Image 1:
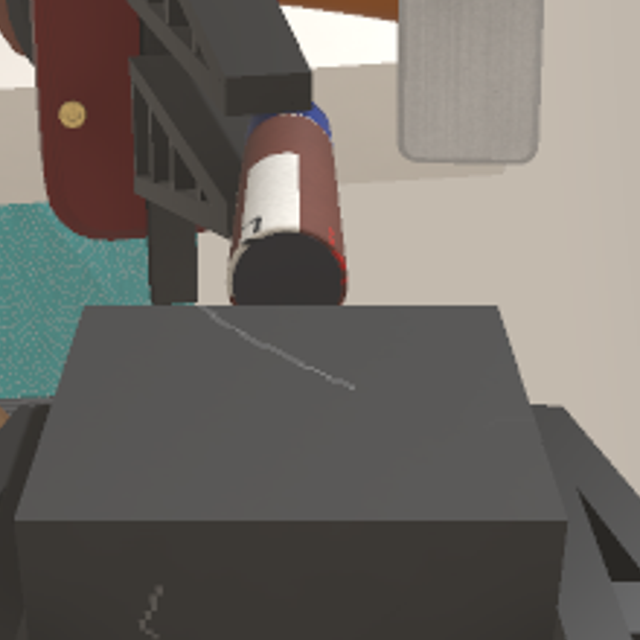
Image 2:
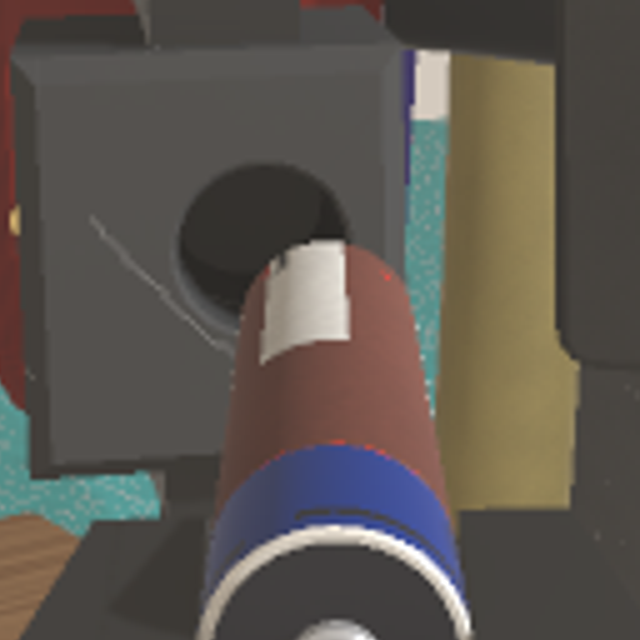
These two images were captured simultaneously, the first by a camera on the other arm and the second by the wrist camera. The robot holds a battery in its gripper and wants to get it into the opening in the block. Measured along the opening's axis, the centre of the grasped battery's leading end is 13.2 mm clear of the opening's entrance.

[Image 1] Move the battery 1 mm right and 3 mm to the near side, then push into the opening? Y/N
No. That move goes the wrong way. Swing the battery's rear end 6° to the near side, pivoting on its tip. Shift the battery 1 mm right and 3 mm to the far side. Then push it straight in.
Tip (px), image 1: (287, 283)
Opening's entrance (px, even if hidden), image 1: (304, 407)
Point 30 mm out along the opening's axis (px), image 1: (301, 221)
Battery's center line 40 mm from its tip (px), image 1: (288, 144)
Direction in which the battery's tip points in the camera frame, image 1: [0.00, 0.27, -0.96]
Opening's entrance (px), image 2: (262, 250)
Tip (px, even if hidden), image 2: (327, 324)
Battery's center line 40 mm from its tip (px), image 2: (334, 616)
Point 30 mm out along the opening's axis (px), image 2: (309, 394)
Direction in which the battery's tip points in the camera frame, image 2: [-0.02, -0.14, 0.99]
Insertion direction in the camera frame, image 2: [-0.13, -0.14, 0.98]
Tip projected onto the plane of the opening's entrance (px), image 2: (305, 268)
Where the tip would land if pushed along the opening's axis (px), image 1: (286, 376)
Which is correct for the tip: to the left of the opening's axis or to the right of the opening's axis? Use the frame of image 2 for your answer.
Right
